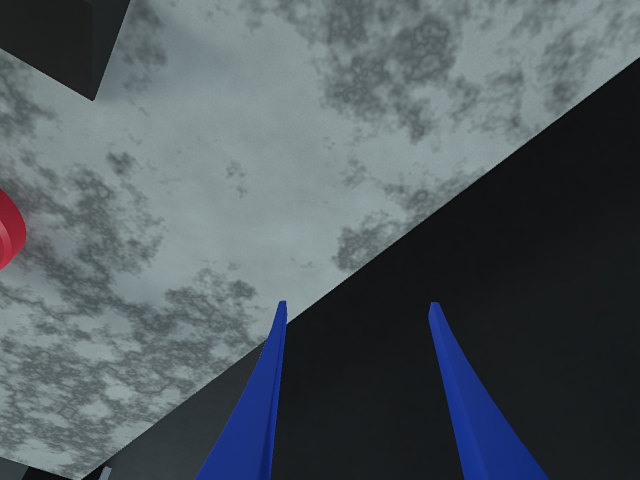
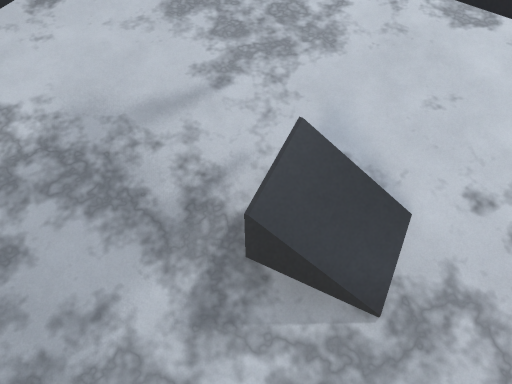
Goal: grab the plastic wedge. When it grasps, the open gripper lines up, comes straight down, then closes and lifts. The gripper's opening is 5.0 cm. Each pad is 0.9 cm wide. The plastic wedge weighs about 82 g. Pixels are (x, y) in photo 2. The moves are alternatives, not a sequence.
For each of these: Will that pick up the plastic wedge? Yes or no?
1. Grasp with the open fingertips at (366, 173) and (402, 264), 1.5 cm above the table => No
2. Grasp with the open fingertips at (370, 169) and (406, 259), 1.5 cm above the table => No
